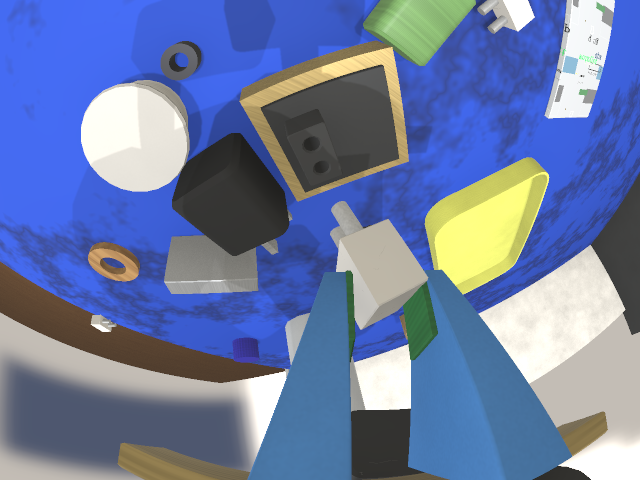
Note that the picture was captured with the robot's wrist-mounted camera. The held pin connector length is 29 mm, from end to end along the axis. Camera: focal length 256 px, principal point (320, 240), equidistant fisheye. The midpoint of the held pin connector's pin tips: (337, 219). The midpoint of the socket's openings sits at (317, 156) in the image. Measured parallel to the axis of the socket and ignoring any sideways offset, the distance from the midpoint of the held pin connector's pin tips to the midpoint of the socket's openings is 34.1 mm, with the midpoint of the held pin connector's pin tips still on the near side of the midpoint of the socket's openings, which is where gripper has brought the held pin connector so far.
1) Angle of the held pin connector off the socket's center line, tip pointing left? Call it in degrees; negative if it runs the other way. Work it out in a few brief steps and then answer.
Tip at (337, 219)
20 mm back along its center line: (372, 277)
If it were straight, that would be at (356, 279)
The difference has a component of 15.8 px right
At about 3.96 px/mm, that's 15.8 / 3.96 = 4.0 mm
Its tail end leans asin(4.0 / 20) = 12° that way, so its tip points left
Answer: 12
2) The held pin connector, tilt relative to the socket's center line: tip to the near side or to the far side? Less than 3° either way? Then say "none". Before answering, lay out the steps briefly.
If it were straight, the held pin connector would be seen about 50° from end-on
It's seen about 60° from end-on
Its tail end leans 60 - 50 = 10° to the far side, so its tip points to the near side
Answer: near side
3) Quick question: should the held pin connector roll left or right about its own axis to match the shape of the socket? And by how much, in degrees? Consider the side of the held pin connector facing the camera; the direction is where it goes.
16° left
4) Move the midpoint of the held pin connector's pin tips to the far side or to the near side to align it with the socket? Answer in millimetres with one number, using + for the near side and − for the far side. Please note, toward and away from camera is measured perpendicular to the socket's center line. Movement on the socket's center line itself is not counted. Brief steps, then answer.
Tip at (337, 219), socket at (317, 156)
Gap along the axis ≈ 34.1 mm
Pushed straight in, it lands at (316, 155)
Its miss has a component of 1.6 px to the near side
Scale that way ≈ 2.1 px/mm
Offset = 1.6 / 2.1 = 0.8 mm
Answer: -0.8
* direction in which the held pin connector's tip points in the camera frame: [-0.42, -0.78, 0.47]
